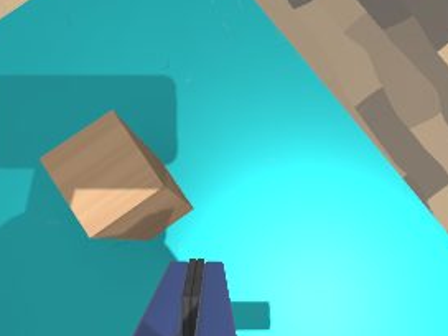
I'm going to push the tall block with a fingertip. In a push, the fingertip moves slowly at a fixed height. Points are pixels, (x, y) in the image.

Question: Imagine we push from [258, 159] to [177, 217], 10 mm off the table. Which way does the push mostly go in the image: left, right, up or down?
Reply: left

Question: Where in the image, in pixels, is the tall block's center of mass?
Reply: [135, 189]

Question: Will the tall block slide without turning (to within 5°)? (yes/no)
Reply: no
